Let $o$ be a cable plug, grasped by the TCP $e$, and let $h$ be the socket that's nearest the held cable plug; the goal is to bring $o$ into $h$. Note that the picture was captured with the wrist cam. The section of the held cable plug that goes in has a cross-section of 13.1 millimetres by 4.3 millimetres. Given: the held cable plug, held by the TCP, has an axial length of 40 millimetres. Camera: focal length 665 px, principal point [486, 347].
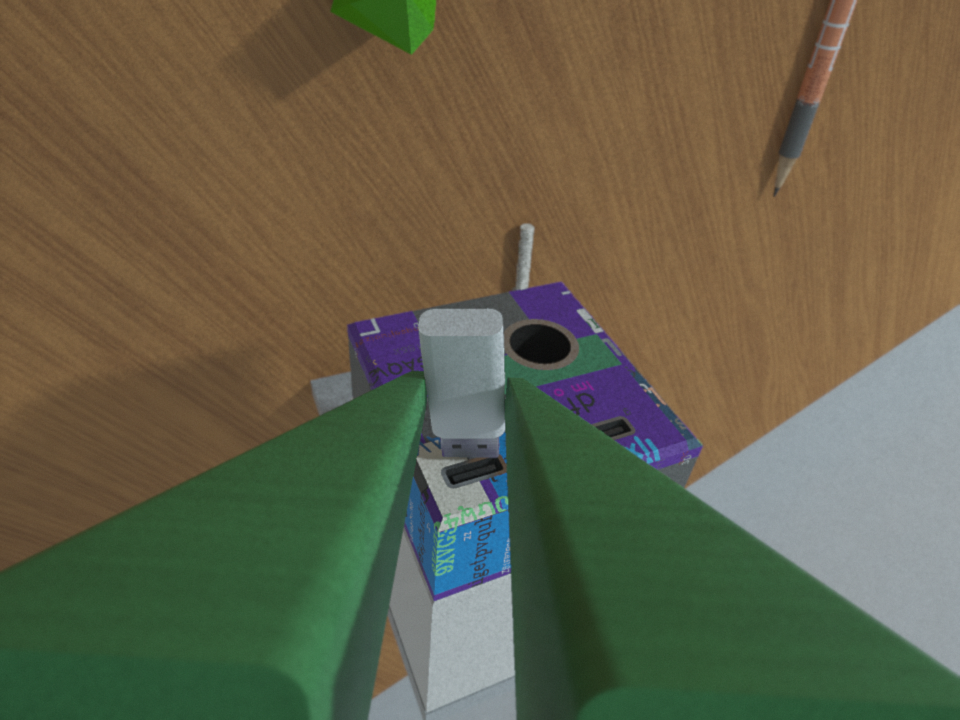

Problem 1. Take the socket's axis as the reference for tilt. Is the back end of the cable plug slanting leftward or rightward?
It slants leftward.
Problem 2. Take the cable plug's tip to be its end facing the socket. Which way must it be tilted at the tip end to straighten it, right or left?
left
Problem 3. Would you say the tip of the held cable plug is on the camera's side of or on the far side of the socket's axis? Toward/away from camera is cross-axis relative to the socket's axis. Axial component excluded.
Far side
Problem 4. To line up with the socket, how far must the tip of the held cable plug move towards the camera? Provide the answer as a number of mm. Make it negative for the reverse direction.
3.2
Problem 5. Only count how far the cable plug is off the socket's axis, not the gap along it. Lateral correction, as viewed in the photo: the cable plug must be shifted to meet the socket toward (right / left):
Right
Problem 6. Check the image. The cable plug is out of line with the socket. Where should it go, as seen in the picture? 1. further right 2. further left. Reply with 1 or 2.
1
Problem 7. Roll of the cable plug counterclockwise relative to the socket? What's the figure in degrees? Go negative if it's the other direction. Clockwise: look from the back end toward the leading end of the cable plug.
-25.4
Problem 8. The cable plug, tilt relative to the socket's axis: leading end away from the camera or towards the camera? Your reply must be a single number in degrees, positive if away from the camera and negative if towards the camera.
4.2
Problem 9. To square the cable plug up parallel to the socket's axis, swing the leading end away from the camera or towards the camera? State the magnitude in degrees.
Towards, 4.2°
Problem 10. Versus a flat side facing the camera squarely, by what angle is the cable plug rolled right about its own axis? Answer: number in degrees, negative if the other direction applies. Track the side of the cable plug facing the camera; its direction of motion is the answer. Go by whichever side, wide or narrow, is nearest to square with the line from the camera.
-6.3
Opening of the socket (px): [474, 470]
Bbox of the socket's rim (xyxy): [444, 455, 504, 485]
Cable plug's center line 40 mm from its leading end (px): [460, 322]
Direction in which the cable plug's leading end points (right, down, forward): [0.03, 0.71, 0.70]
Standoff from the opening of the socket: 3.2 mm
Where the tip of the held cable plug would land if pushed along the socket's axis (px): [470, 459]
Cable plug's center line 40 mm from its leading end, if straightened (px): [484, 314]
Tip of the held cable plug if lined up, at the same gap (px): [475, 461]
